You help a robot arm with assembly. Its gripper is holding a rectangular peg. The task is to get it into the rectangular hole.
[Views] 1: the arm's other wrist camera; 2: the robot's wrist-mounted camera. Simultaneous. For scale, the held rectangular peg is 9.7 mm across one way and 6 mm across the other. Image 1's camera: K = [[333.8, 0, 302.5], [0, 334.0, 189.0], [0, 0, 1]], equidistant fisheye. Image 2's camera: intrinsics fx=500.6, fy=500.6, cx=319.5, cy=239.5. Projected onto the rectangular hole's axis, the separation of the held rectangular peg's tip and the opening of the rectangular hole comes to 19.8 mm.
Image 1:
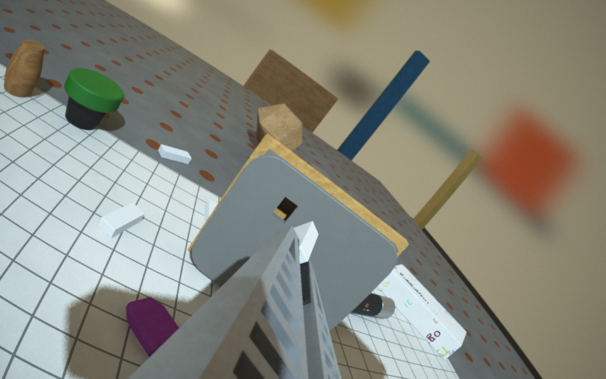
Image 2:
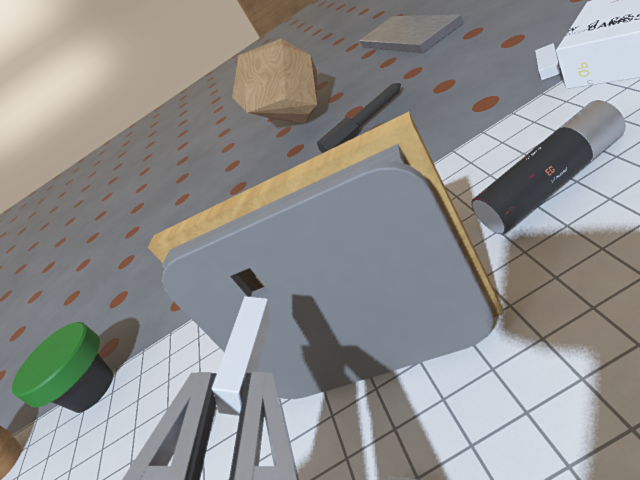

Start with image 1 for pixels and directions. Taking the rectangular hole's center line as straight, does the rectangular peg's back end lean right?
no

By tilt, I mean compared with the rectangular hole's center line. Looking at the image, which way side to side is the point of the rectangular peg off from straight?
Right
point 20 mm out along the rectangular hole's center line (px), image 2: [238, 334]
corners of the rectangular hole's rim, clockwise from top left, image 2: [229, 276], [249, 267], [270, 292], [250, 300]
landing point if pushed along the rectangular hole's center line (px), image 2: [268, 261]
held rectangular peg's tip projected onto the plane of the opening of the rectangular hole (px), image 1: [308, 214]
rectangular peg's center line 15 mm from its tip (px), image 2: [242, 356]

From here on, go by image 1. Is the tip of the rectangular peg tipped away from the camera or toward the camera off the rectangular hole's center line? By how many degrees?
2 degrees away

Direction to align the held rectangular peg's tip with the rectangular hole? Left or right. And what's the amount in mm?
11.0 mm left
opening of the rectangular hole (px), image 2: [250, 284]
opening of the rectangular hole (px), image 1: [284, 210]
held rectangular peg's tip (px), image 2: [257, 309]
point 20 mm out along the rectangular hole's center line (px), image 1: [277, 226]

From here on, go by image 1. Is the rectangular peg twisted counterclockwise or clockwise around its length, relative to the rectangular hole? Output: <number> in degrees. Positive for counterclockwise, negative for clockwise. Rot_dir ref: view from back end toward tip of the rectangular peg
-29

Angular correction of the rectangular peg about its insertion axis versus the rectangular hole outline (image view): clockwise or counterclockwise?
counterclockwise
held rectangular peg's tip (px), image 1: [304, 231]
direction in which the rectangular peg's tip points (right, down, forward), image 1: [0.17, -0.20, 0.96]
